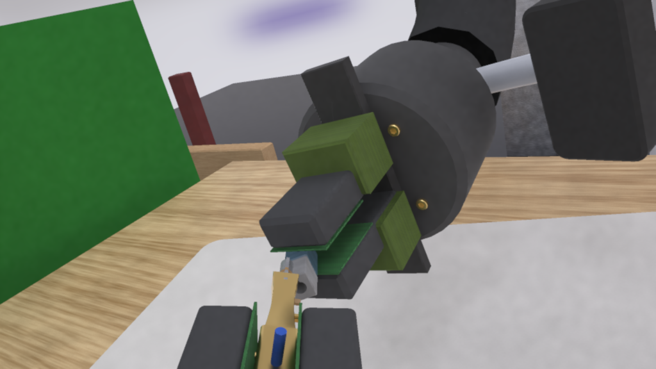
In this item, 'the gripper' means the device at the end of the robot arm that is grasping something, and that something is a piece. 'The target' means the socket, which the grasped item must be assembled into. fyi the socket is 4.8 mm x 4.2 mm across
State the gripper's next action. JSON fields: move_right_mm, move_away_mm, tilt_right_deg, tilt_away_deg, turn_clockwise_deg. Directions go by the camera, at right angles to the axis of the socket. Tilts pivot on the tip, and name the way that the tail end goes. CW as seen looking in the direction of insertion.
{"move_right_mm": 4.3, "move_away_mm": 9.3, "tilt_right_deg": 0, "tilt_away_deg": 0, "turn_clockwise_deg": -31}
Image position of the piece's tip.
(287, 264)
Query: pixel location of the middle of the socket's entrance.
(299, 287)
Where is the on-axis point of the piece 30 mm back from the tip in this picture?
(279, 333)
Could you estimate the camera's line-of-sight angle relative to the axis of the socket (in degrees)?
35°
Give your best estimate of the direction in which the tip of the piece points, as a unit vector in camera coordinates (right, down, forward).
[-0.02, -0.38, 0.92]
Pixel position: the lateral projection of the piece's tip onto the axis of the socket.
(299, 292)
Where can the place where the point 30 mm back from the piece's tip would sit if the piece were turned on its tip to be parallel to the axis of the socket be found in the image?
(279, 333)
